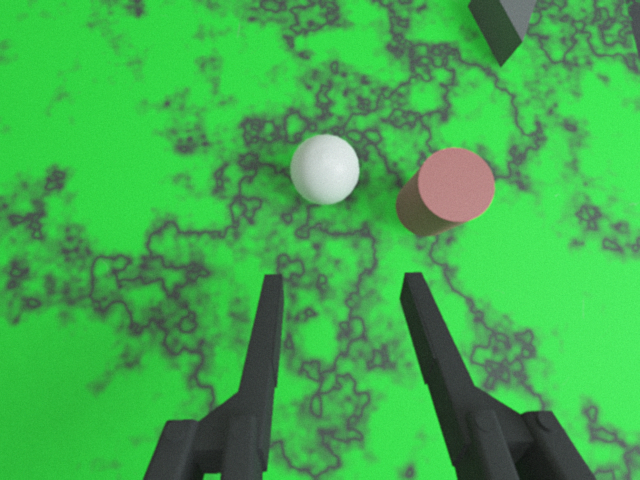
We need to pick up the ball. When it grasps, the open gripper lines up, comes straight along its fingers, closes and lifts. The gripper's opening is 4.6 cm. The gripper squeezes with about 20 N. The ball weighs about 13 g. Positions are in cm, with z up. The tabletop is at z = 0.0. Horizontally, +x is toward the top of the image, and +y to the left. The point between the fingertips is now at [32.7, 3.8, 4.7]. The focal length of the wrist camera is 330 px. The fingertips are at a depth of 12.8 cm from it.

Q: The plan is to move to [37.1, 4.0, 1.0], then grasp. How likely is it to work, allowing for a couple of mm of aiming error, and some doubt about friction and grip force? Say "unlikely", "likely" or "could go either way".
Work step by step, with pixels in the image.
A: Open fingertips: [287, 201] and [376, 200]
Their height above the table: 1.0 cm
Way in: clear.
The fingers overlap it by 1.0 cm from their tips.
They meet a corner or a slope.
That's too steep for friction to hold.
Answer: unlikely

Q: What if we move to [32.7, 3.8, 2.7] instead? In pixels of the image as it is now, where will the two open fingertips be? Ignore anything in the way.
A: [287, 287] and [389, 286]

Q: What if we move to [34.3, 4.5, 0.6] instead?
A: [279, 257] and [367, 256]
